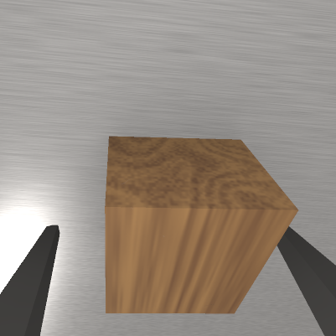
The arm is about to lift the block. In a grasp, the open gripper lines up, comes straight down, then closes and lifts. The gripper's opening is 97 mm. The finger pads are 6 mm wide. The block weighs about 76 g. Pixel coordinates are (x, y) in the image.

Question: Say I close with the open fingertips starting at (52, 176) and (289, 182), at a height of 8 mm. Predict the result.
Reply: It's held firmly, and lifts cleanly.
